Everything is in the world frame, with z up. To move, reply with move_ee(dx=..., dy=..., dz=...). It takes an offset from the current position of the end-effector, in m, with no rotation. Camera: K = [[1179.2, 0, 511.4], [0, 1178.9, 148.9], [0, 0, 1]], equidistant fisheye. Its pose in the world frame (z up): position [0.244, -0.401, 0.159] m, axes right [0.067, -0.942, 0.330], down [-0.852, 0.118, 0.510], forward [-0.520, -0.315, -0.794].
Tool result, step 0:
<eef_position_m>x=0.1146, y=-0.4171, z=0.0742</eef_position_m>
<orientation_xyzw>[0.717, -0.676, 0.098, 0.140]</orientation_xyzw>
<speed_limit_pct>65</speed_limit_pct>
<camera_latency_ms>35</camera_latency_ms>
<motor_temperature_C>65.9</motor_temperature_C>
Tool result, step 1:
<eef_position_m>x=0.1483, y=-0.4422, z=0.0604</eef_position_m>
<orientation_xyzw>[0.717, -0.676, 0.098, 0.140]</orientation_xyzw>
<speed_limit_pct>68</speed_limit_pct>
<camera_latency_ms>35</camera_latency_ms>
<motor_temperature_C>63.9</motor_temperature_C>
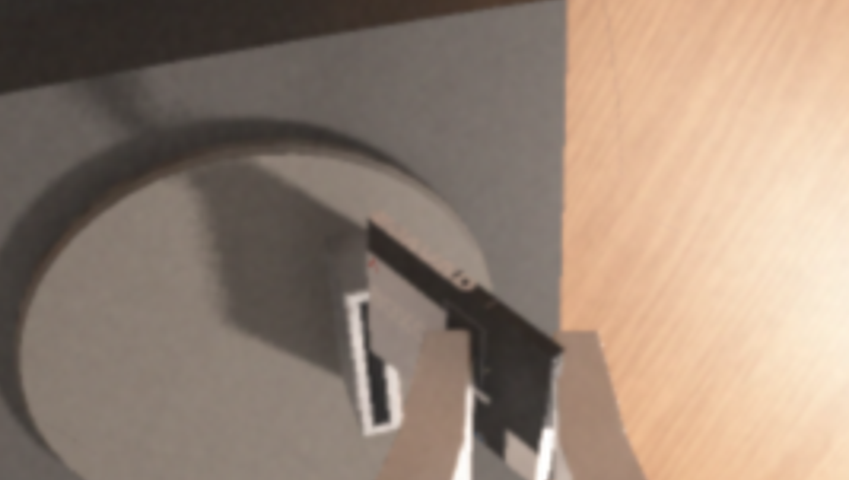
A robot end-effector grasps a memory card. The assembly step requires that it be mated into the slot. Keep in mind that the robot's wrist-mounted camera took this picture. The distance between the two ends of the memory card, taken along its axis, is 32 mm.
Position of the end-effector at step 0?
x=0.1146, y=-0.4171, z=0.0742
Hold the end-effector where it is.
move_ee(dx=0.0000, dy=0.0000, dz=0.0000)
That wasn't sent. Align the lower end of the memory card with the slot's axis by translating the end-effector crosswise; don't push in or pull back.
move_ee(dx=-0.0187, dy=-0.0012, dz=0.0000)
